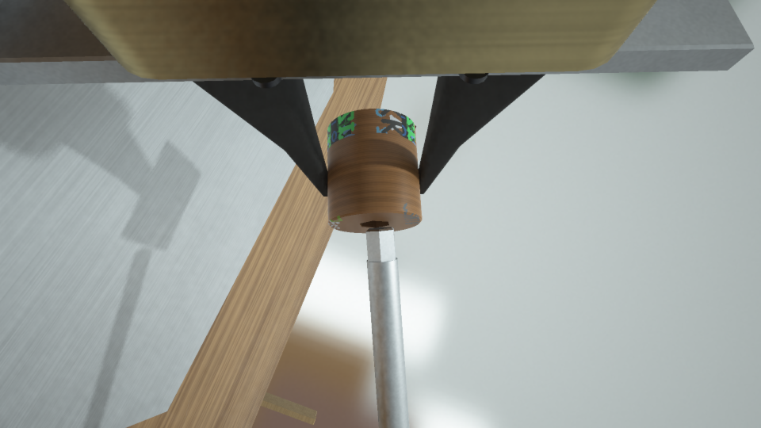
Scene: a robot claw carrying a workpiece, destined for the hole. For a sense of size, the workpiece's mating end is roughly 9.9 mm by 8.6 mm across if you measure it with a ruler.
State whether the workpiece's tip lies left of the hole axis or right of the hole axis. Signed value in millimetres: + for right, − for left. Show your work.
Tip at [379, 228], hole at [374, 224]
Gap along the axis ≈ 1.4 mm
Pushed straight in, it lands at [379, 224]
Its miss has a component of 5.2 px right
Scale that way ≈ 3.13 px/mm
Offset = 5.2 / 3.13 = 1.7 mm
Final answer: 1.7
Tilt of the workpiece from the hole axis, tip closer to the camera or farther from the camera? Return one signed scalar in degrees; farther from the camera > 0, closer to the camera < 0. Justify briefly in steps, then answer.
If it were straight, the workpiece would be seen about 78° from end-on
It's seen about 94° from end-on
Its tail end leans 94 - 78 = 16° farther from the camera, so its tip points closer to the camera
Final answer: -16
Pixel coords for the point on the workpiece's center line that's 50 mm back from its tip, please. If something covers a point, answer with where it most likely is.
[390, 382]
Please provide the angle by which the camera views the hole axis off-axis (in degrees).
77°
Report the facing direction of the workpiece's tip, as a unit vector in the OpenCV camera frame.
[-0.07, -1.00, -0.03]
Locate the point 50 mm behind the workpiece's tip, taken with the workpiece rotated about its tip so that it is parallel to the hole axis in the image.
[387, 401]
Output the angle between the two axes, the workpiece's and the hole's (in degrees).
16°
